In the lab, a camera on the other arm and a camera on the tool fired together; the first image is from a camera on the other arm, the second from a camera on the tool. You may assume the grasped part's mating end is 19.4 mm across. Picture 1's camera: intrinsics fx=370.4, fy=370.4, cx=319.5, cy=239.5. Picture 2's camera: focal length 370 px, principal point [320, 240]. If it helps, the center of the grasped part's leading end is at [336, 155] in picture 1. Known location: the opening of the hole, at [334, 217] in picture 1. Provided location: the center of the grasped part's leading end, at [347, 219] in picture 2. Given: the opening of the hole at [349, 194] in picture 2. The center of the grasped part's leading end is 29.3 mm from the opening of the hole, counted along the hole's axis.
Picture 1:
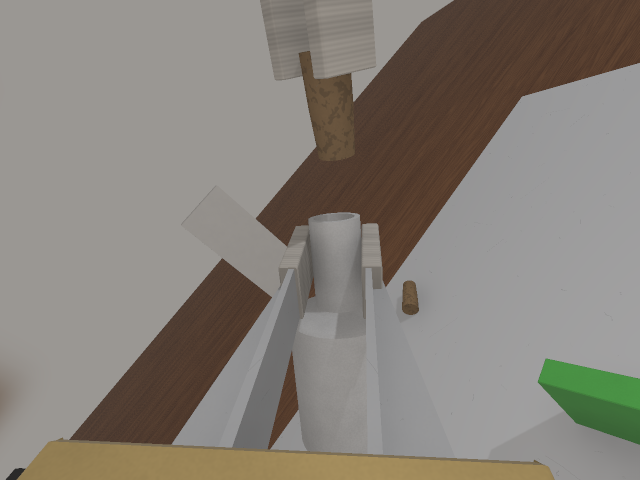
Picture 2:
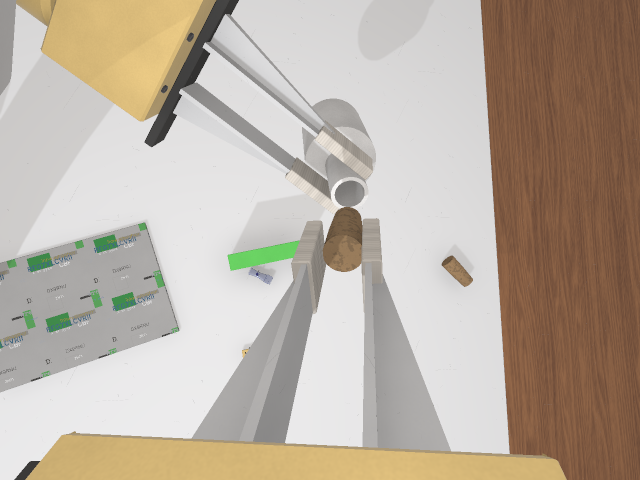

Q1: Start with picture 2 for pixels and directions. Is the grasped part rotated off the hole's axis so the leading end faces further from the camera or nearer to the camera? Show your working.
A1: If it were straight, the grasped part would be seen about 35° from end-on
It's seen about 23° from end-on
Its tail end leans 35 - 23 = 12° nearer to the camera, so its leading end points further from the camera
Final answer: Further
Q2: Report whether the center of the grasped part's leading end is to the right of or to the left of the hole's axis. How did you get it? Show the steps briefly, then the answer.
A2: Leading end at [347, 219], hole at [349, 194]
Gap along the axis ≈ 29.3 mm
Pushed straight in, it lands at [341, 195]
Its miss has a component of 8.1 px to the left
Scale that way ≈ 1.52 px/mm
Offset = 8.1 / 1.52 = 5.3 mm
Final answer: Left
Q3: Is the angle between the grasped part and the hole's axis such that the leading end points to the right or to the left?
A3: Right
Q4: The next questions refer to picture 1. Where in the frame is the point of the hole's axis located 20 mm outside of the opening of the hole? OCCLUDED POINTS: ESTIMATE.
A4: [330, 175]
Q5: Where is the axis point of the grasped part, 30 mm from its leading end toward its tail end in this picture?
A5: [328, 84]
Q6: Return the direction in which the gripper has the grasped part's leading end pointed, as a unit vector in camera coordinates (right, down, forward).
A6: [0.14, 0.87, 0.47]
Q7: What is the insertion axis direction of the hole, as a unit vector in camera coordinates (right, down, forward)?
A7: [0.08, 0.97, 0.23]
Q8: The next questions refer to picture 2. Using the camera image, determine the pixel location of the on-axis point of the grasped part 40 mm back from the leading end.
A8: [343, 250]
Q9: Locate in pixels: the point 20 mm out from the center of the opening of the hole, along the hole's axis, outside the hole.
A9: [354, 210]
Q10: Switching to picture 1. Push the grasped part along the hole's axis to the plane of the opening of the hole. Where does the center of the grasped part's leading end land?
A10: [341, 218]
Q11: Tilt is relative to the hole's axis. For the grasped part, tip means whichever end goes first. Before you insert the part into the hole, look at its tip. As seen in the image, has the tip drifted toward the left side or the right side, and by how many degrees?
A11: The right side, 3 degrees
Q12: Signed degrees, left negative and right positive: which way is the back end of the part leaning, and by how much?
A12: -3°
